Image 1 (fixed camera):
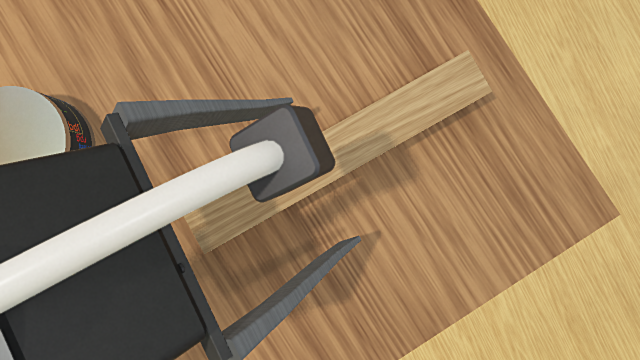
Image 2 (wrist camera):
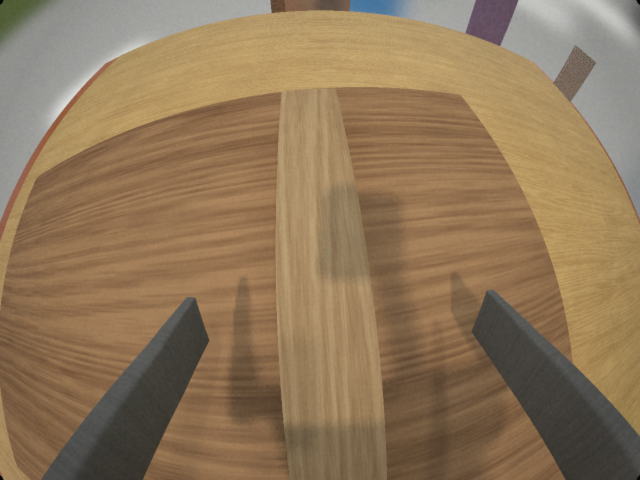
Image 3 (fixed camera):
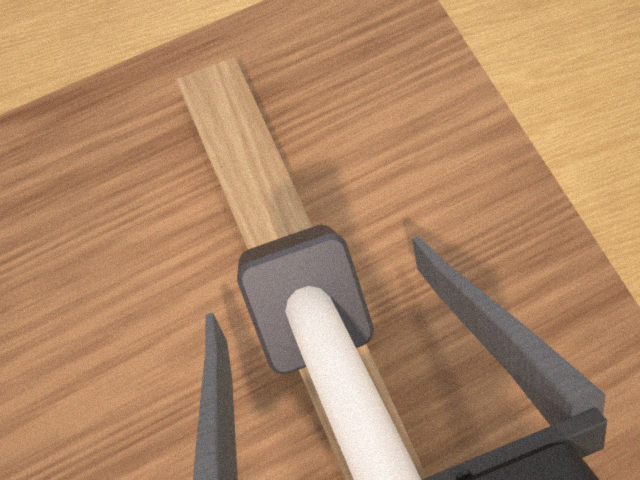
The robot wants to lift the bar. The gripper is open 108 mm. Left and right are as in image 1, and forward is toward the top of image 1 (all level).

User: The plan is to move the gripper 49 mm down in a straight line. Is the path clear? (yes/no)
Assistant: no
